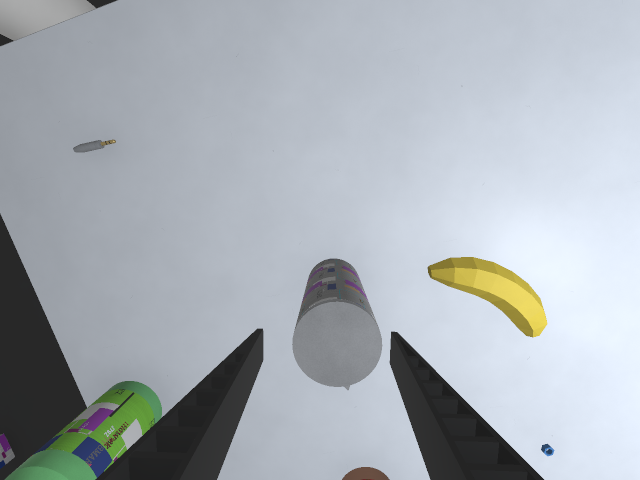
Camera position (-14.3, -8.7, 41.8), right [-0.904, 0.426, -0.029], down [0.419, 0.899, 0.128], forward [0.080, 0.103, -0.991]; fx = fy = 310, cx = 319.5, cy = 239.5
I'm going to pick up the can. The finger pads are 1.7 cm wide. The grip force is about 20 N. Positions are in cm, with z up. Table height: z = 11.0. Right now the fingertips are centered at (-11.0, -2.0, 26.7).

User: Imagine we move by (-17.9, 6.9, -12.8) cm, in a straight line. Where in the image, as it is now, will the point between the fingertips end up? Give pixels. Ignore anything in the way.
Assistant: (540, 267)

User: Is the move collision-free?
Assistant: No

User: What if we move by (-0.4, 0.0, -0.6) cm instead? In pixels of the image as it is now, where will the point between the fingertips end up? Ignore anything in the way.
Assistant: (332, 337)

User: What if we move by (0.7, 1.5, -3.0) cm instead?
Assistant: (326, 348)

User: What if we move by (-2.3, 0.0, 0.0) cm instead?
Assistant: (367, 328)

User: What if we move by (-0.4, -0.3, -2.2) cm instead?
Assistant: (331, 321)

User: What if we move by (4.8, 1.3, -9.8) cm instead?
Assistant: (282, 327)

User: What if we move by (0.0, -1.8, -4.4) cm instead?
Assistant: (315, 289)

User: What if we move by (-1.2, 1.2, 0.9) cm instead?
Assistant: (358, 366)

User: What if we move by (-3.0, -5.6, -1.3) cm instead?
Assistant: (333, 219)
